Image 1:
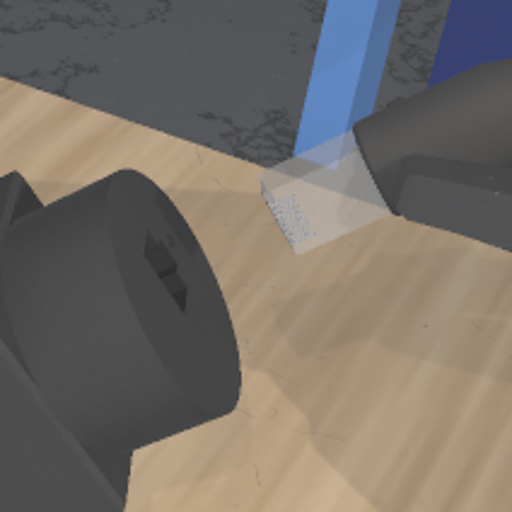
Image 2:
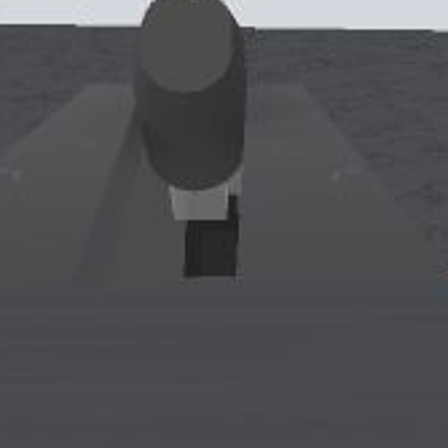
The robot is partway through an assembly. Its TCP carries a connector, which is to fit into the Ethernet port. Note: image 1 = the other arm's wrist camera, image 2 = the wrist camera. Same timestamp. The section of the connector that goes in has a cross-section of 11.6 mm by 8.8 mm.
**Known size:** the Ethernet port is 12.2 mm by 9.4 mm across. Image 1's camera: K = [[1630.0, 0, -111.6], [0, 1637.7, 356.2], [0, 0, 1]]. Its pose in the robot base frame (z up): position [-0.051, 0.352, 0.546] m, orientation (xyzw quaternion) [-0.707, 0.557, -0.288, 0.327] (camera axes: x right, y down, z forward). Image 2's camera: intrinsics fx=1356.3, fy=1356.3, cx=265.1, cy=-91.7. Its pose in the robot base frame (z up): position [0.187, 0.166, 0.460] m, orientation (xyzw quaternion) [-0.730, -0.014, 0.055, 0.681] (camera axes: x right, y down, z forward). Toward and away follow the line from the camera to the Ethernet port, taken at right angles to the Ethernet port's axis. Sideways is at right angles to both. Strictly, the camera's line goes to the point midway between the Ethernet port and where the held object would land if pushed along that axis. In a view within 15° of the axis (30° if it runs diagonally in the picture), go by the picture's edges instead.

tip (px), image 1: (276, 214)
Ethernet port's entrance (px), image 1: (166, 271)
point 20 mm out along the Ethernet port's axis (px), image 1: (285, 219)
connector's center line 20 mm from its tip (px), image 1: (406, 155)
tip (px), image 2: (202, 175)
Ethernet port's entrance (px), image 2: (211, 233)
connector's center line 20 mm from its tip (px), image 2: (195, 114)
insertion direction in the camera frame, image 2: [0.10, 0.56, 0.82]
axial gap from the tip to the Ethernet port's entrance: 18.8 mm
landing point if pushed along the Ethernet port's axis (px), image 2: (221, 229)
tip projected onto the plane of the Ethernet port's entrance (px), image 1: (164, 264)
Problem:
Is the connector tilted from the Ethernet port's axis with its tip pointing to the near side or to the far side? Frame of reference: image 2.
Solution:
far side
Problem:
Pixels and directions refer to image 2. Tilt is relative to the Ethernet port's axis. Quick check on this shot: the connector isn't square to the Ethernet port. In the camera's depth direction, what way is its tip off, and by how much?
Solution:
Away from the camera, 4.6°
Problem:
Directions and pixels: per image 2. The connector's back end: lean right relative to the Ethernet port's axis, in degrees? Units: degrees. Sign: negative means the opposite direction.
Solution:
4.6
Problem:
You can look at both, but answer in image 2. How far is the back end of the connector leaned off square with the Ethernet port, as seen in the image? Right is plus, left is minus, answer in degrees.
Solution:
4.6°
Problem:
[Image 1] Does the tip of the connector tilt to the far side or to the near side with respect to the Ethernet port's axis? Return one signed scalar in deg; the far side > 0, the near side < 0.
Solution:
-6.5
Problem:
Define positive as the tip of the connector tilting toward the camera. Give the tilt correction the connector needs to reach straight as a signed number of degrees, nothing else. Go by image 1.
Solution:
-6.5
